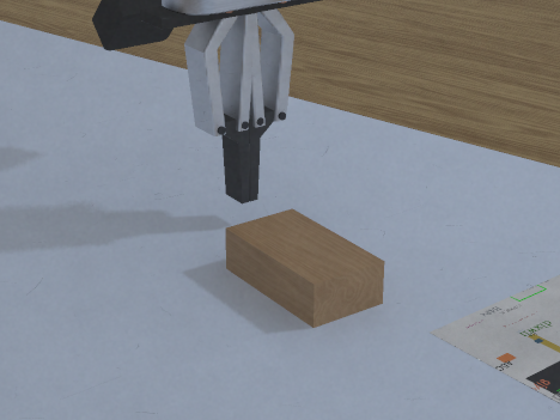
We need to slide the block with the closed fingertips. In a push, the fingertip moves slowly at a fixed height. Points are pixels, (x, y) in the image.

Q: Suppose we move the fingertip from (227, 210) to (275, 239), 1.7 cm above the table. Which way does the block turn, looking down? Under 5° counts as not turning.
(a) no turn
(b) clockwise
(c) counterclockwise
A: a
